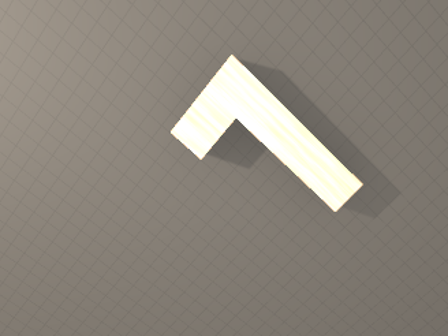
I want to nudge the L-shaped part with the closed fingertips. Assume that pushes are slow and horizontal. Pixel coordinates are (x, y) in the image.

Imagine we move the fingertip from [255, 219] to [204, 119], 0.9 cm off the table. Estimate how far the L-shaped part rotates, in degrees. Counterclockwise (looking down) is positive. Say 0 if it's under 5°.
-26

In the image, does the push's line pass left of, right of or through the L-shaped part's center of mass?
Left of it

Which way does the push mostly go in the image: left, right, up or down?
up
